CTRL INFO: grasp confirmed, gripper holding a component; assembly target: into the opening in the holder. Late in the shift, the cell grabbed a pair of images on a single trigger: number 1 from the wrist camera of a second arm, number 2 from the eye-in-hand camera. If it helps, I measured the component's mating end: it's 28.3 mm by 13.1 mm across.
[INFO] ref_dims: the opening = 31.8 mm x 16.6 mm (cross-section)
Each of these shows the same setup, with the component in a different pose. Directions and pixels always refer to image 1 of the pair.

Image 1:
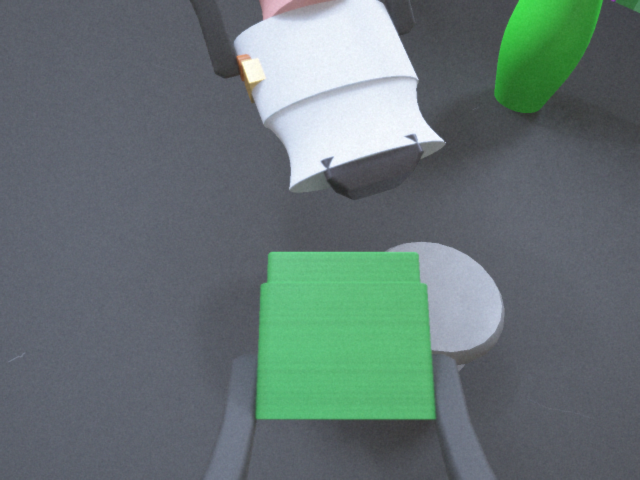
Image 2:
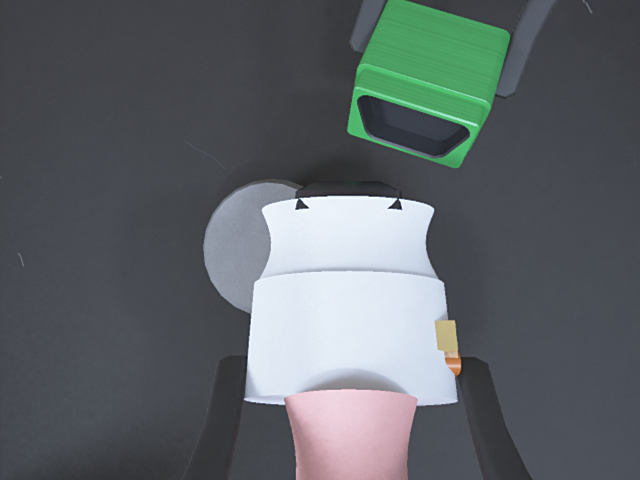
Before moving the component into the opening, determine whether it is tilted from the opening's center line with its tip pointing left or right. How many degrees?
19° right
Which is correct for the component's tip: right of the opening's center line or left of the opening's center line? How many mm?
10.1 mm right
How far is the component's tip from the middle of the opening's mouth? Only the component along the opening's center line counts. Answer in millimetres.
22.7 mm

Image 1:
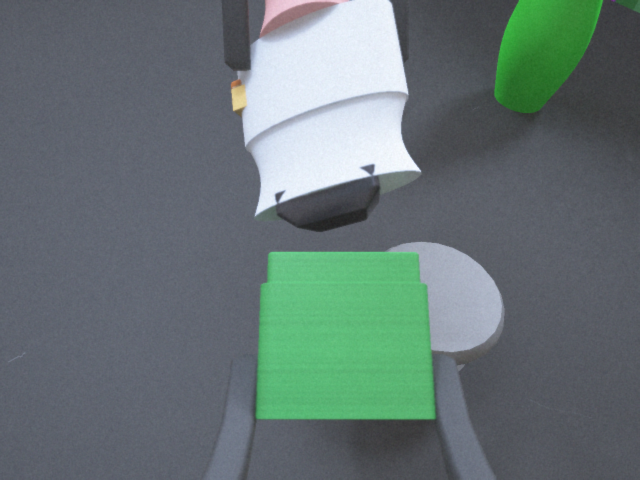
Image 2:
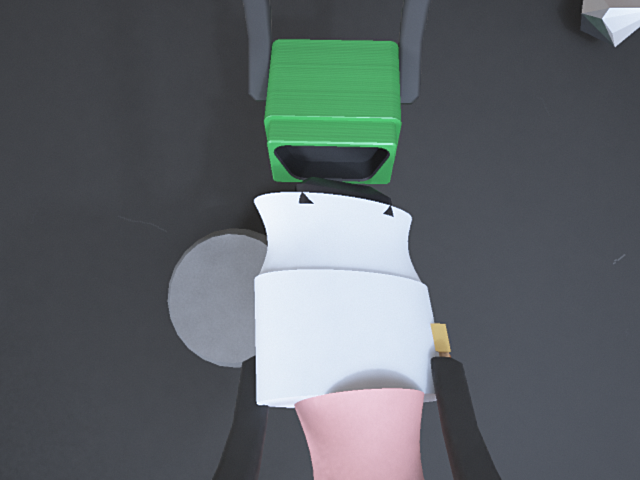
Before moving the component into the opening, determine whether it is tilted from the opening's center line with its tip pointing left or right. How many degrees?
7° right
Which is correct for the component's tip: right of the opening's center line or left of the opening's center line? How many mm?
1.2 mm left
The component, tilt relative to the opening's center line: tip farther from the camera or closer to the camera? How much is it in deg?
0°
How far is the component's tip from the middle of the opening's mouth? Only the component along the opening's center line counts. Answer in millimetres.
10.2 mm
